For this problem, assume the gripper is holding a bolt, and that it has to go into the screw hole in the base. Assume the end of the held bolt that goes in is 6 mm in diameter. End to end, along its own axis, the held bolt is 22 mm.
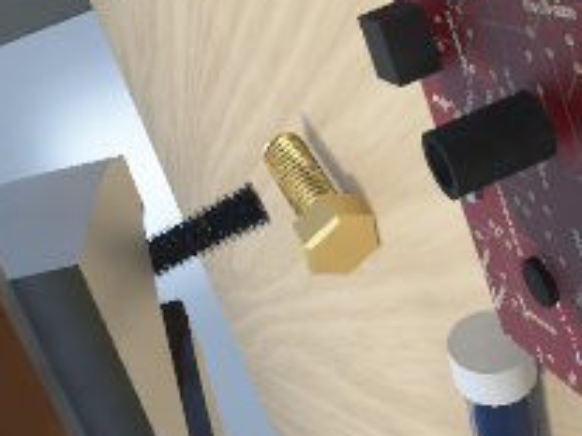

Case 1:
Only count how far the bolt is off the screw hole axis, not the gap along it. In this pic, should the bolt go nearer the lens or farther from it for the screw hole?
Farther

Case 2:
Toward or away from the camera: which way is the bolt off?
Toward the camera

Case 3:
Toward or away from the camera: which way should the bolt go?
Away from the camera

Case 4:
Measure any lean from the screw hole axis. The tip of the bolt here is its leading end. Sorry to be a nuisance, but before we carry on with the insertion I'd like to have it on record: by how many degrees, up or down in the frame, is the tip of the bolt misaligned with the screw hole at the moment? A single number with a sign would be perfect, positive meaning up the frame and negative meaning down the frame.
+4°

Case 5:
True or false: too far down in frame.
False

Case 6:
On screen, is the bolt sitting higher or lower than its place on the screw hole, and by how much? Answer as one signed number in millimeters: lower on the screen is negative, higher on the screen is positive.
+4.6 mm

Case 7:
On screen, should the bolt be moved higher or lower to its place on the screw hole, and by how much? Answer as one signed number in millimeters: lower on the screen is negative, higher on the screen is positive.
-4.6 mm
